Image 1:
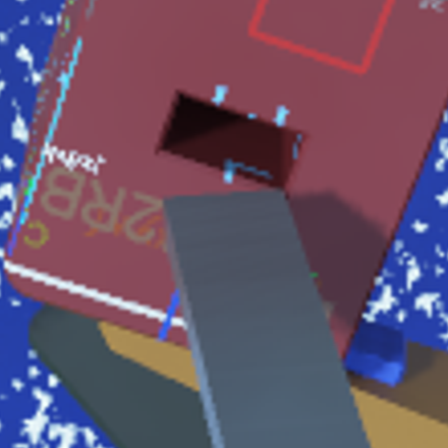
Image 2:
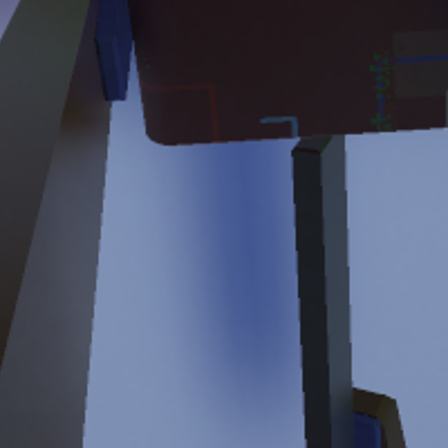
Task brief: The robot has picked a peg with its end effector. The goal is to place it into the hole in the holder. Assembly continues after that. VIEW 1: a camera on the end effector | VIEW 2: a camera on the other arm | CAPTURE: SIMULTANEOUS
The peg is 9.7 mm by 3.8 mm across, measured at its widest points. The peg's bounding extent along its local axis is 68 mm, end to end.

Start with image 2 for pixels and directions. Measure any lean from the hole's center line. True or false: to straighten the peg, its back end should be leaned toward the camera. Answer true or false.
false
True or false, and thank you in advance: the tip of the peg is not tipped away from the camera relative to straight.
False
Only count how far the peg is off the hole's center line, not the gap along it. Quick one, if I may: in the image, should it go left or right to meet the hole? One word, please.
left
